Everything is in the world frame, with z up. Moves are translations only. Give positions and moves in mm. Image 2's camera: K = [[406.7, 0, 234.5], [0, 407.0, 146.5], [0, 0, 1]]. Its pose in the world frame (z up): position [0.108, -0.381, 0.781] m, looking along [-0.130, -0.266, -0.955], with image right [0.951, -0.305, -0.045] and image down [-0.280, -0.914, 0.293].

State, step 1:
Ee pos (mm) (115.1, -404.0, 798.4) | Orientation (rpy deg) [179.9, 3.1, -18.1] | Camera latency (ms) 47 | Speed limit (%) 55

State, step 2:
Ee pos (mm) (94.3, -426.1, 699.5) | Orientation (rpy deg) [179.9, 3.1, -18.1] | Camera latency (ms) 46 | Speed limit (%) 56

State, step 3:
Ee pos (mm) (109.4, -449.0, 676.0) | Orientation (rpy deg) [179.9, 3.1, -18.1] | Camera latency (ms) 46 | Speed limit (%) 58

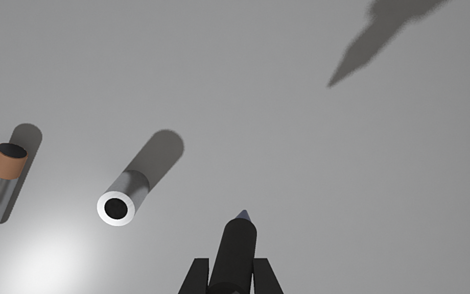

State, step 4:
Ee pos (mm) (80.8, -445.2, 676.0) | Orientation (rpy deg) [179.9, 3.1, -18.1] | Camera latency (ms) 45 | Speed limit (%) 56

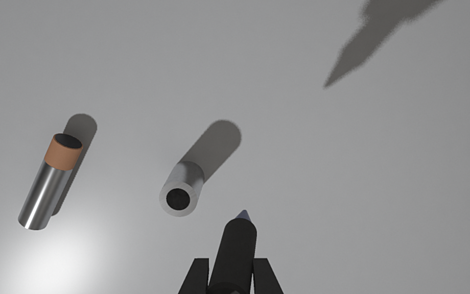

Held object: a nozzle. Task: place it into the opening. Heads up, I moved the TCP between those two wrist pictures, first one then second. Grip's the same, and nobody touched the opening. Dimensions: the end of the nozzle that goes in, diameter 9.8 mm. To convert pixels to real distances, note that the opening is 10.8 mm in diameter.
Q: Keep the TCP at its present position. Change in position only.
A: (0.0, 0.0, 0.0)

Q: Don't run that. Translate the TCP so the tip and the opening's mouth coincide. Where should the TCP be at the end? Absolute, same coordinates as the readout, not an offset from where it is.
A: (50.5, -441.7, 652.7)

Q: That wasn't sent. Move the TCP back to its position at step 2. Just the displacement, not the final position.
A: (13.5, 19.1, 23.5)
